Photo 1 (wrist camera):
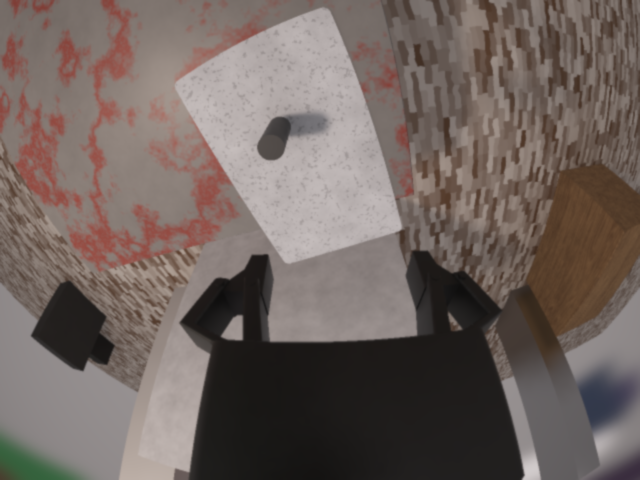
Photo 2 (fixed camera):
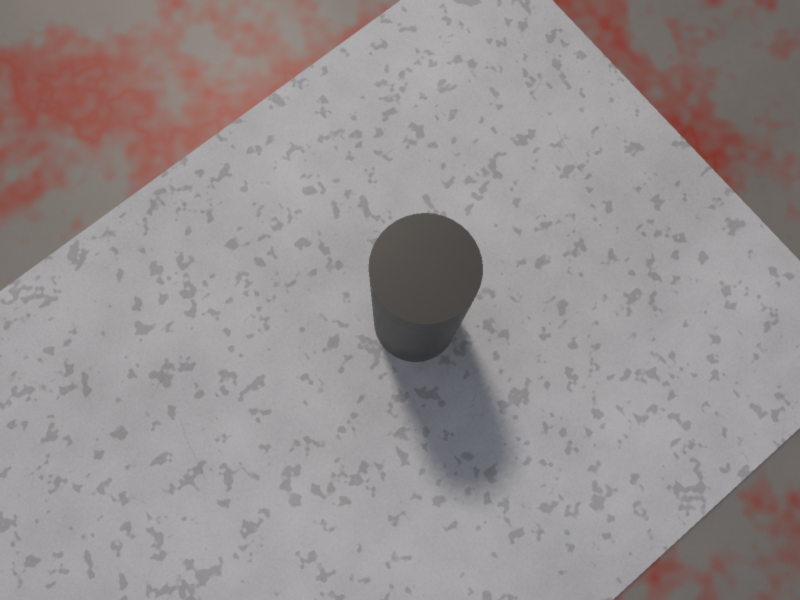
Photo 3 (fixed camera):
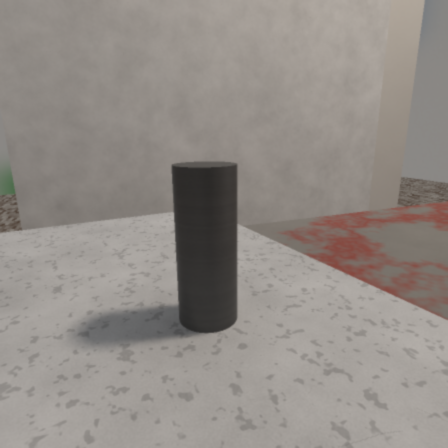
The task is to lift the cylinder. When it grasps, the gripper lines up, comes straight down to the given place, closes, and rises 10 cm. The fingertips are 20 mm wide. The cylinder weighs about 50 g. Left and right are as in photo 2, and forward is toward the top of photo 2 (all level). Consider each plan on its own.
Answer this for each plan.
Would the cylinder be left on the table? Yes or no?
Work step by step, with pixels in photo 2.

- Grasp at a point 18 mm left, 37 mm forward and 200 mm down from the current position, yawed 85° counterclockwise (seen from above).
Open fingertips: (306, 389) and (549, 332)
Their height above the table: 52 mm
Way in: clear.
The fingers overlap it by 26 mm from their tips.
They only catch its edge, so the first finger pushes it aside.
Answer: Yes

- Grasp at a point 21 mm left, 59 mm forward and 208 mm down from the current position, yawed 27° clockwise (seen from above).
Open fingertips: (399, 412) and (433, 183)
Their height above the table: 44 mm
Way in: clear.
The fingers overlap it by 34 mm from their tips.
Width at the pads: 31 mm
Once gripped, the pads press on it about 5° from head-on.
Weight: about 50 g
Center of mass: (419, 298), 1 mm horizontally from the middle of where it's gripped
The pads can hold that.
Answer: No

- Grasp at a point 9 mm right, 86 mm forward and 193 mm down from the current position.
Open fingertips: (480, 85) and (568, 308)
Their height above the table: 59 mm
Way in: clear.
Between the pads: nothing. They close 12 mm to the side of it.
Answer: Yes
